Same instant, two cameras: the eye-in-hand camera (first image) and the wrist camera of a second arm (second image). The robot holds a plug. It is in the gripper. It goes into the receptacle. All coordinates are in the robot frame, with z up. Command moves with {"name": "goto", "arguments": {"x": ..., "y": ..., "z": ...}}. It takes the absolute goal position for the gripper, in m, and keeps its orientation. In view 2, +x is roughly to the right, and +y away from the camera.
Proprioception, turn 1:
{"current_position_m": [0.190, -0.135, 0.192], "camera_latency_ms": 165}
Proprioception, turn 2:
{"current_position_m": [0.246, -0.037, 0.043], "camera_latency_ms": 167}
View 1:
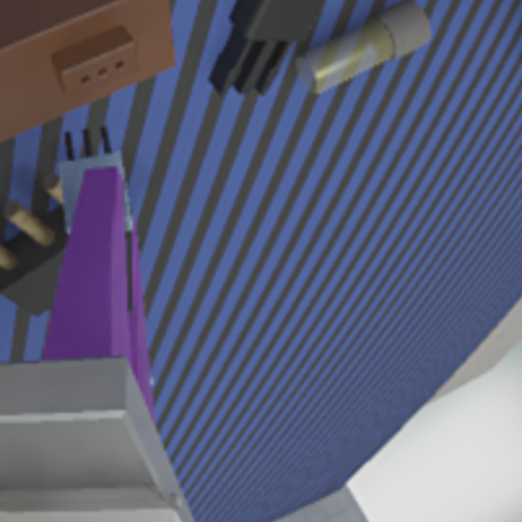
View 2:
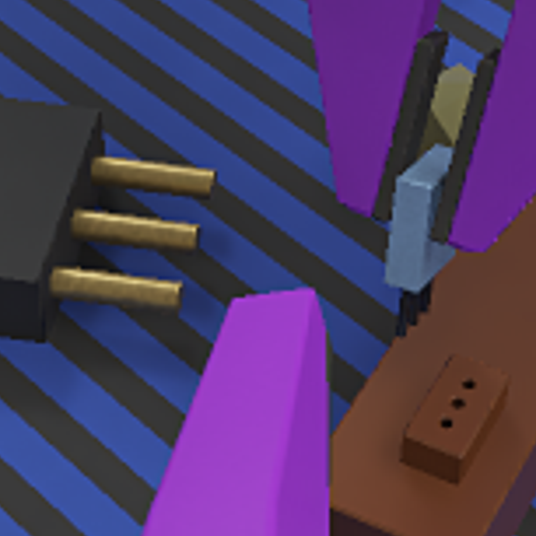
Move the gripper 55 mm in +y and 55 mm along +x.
{"name": "goto", "arguments": {"x": 0.301, "y": 0.018, "z": 0.043}}
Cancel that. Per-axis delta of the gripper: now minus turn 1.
[0.056, 0.098, -0.149]
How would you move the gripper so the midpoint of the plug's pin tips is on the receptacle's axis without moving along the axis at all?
{"name": "goto", "arguments": {"x": 0.252, "y": -0.047, "z": 0.043}}
